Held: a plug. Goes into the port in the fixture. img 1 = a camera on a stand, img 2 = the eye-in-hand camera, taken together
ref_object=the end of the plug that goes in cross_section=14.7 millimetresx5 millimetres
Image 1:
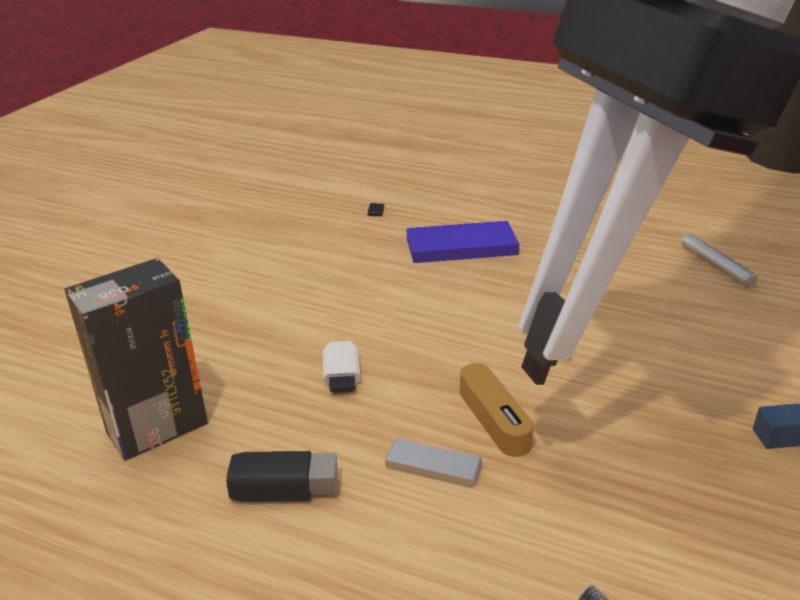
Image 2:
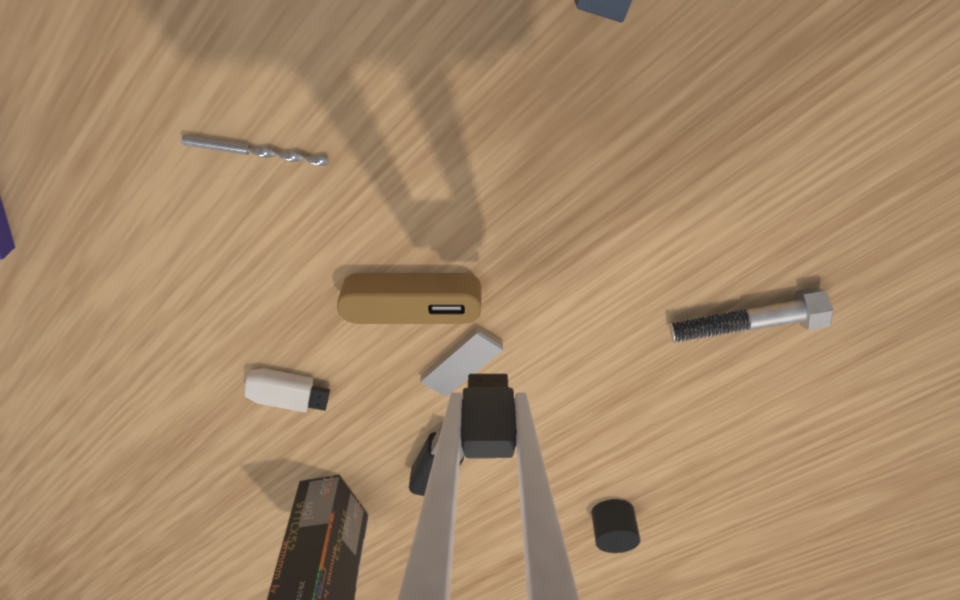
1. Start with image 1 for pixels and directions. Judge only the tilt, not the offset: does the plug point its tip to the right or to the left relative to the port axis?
left
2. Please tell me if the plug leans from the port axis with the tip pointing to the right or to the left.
left
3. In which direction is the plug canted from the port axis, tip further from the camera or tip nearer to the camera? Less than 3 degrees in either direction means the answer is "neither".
nearer
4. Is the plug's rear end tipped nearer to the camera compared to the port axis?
no
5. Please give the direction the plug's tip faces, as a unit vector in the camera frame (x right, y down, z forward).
[-0.21, 0.86, 0.46]
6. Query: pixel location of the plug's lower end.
(532, 375)
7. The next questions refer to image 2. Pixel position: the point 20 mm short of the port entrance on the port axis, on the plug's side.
(443, 343)
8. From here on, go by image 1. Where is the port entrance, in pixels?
(510, 414)
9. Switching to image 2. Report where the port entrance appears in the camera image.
(446, 309)
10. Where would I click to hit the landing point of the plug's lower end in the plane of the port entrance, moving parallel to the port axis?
(488, 311)
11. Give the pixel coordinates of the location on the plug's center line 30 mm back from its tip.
(488, 430)
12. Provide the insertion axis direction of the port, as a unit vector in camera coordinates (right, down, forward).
[0.00, -0.64, 0.77]
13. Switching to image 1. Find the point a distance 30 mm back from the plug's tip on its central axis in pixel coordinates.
(552, 319)
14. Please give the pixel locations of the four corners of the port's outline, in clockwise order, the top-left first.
(498, 407), (508, 404), (523, 423), (513, 426)
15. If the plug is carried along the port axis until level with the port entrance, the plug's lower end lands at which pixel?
(526, 437)
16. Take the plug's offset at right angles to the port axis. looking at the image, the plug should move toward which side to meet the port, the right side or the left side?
the left side
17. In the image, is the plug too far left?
No
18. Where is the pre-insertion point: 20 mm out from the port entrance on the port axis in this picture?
(513, 383)
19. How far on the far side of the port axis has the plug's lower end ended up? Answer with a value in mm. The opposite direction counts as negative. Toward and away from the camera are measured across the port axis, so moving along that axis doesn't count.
-15.0
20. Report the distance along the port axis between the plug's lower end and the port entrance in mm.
37.9 mm
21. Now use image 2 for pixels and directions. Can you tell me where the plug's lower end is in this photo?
(487, 378)
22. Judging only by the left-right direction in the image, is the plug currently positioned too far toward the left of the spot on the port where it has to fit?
No
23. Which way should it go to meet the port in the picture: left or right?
Left
